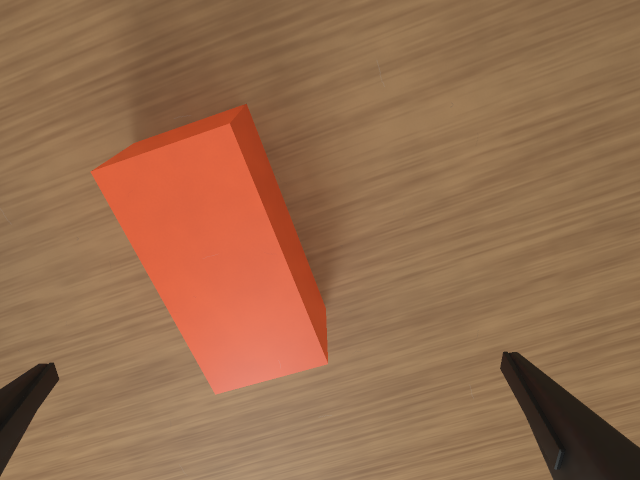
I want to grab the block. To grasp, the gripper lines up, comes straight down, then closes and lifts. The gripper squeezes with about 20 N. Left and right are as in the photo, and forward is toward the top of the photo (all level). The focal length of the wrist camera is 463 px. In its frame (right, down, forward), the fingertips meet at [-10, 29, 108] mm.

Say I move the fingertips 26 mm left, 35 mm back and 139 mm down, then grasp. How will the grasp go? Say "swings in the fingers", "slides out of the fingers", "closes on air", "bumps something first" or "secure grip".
secure grip

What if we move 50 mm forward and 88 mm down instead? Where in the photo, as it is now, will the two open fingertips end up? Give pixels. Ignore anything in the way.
[146, 96] and [435, 89]

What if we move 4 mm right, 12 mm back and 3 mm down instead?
[89, 401] and [505, 391]

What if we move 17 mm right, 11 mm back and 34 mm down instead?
[175, 324] and [508, 316]

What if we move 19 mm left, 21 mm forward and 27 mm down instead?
[15, 239] and [405, 230]

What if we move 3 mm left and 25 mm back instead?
[67, 446] and [472, 437]

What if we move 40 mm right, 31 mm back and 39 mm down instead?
[255, 363] and [560, 356]
